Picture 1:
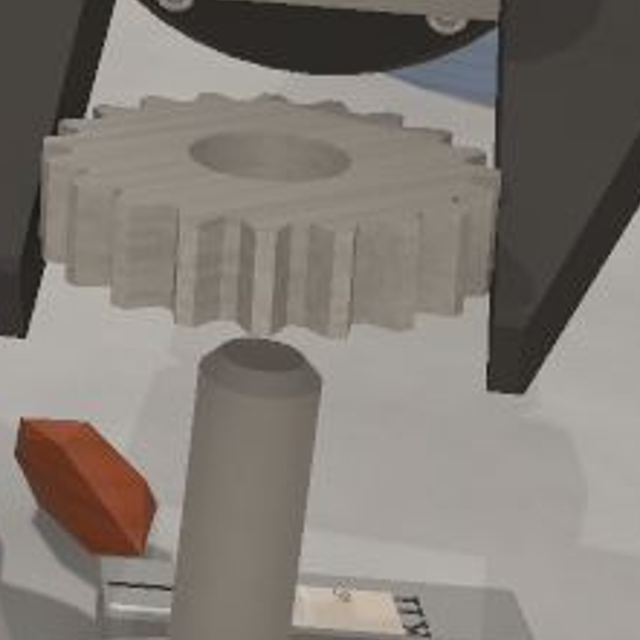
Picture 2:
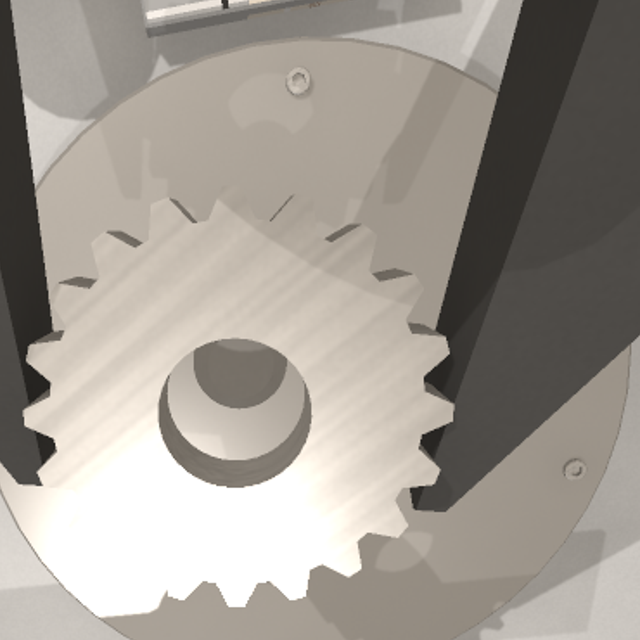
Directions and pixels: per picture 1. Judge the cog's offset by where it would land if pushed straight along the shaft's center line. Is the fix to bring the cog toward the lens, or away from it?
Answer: Away from the lens, 1.4 mm.
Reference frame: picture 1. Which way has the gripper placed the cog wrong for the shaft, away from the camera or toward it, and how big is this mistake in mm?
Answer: Toward the camera, 1.4 mm.
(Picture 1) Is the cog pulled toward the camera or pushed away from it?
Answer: pulled
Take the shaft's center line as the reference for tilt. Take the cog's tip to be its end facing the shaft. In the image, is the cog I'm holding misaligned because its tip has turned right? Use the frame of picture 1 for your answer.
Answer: Yes
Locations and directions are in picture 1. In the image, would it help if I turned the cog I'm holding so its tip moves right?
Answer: No
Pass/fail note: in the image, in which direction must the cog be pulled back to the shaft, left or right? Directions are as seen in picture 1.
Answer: Right
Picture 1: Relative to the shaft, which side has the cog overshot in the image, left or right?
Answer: Left
